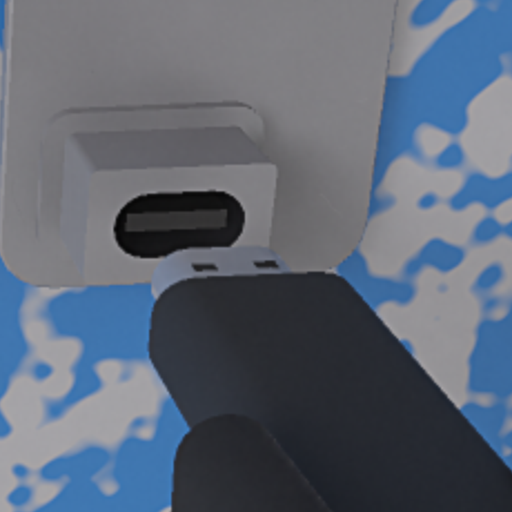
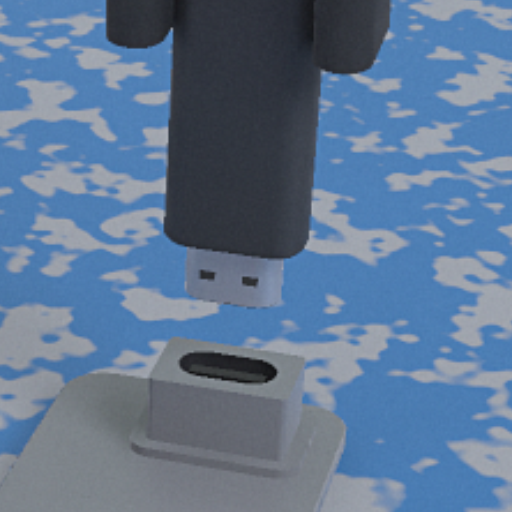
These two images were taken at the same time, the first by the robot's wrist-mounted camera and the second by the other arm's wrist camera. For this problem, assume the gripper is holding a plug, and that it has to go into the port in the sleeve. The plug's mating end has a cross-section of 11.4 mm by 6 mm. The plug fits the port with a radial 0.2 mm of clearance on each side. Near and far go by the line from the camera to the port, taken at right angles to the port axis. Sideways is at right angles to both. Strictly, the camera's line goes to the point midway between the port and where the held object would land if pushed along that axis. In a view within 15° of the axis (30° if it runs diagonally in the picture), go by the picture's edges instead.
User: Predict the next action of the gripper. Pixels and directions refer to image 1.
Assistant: It's lined up and straight, so guide it straight in.
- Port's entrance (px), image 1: (179, 224)
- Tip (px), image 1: (217, 277)
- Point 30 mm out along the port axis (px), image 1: (316, 414)
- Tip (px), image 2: (232, 294)
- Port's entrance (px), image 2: (227, 367)
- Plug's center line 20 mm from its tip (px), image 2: (242, 136)
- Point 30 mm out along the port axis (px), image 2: (241, 134)
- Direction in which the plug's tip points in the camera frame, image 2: [-0.03, 0.90, 0.44]
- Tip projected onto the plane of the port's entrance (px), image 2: (228, 367)
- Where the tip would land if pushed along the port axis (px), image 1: (178, 224)
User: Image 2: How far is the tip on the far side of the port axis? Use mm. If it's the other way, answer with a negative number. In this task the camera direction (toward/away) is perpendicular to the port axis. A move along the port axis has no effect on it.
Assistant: 0.0
